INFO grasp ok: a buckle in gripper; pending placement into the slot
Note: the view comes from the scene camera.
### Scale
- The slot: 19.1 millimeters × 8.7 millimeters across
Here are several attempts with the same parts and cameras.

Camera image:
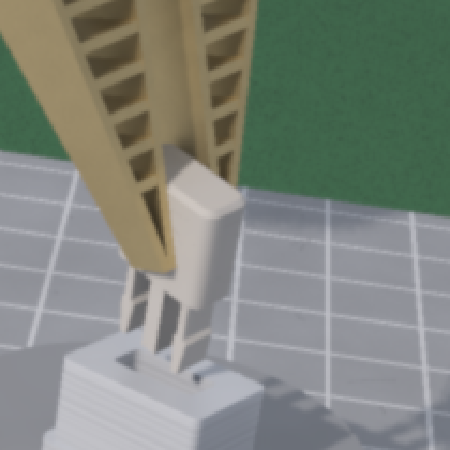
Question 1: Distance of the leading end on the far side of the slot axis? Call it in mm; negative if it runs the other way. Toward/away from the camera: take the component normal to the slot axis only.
2

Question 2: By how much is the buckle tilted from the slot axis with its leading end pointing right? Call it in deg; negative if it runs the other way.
0

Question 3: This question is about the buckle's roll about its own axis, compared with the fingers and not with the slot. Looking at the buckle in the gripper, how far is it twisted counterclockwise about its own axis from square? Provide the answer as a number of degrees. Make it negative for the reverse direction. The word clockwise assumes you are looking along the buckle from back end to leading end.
0

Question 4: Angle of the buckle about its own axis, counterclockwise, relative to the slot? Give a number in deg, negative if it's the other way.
-8

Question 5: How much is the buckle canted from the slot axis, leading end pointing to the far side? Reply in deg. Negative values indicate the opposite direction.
15

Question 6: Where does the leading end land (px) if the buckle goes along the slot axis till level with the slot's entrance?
(158, 366)

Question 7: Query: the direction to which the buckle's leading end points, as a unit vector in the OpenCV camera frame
[-0.07, 0.66, 0.75]

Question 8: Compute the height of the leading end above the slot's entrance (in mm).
5 mm

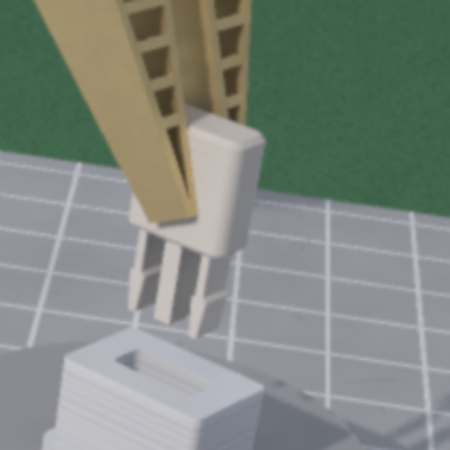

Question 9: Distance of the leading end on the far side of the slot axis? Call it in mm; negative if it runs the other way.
0

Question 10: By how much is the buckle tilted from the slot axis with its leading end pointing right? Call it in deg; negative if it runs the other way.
0

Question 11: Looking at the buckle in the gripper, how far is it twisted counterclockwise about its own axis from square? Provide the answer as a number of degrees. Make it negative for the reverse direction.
0

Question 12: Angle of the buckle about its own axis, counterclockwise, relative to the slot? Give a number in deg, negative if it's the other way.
0

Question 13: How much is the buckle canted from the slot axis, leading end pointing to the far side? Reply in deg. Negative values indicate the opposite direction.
0

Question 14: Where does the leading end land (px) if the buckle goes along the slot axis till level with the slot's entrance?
(164, 371)

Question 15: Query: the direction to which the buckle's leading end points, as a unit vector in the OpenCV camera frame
[-0.11, 0.82, 0.56]

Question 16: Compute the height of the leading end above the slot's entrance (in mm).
11 mm
